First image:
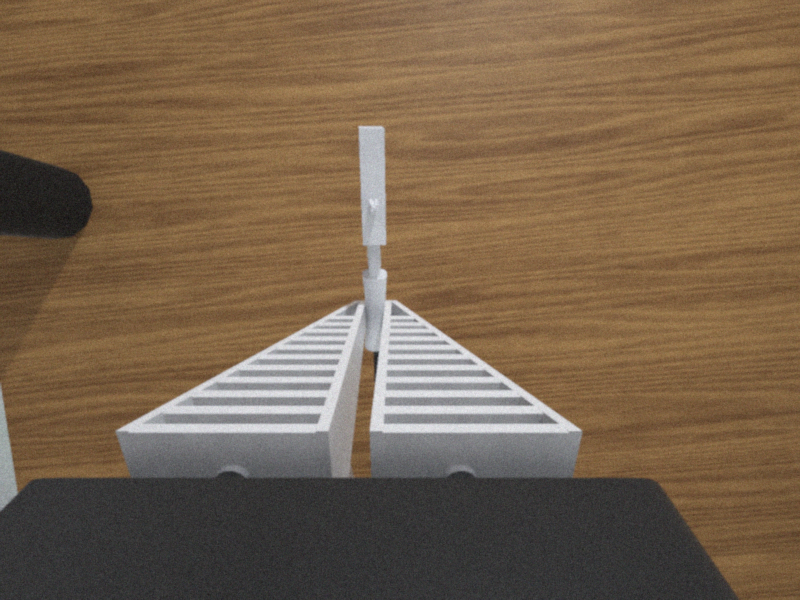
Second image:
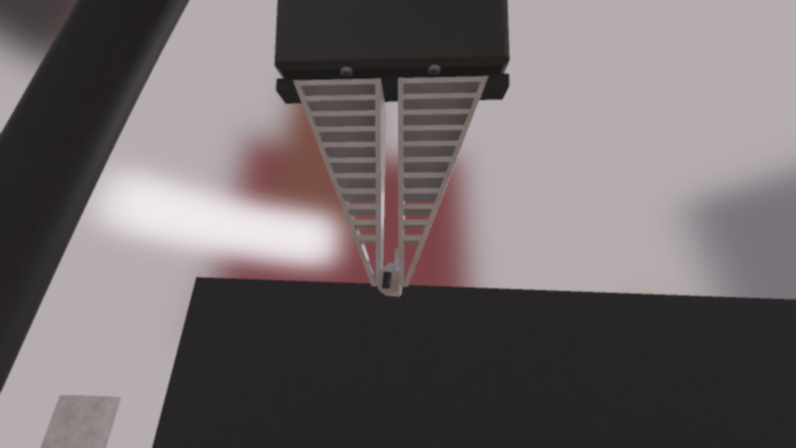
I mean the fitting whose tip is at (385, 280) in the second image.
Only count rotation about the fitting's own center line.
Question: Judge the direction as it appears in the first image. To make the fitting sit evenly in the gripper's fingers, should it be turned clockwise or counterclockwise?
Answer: clockwise
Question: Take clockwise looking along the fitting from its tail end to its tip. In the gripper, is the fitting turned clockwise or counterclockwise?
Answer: counterclockwise
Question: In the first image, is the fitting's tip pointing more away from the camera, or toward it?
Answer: away
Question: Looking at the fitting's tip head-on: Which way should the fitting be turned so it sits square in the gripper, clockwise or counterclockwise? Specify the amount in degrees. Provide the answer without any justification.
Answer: 5 deg counterclockwise
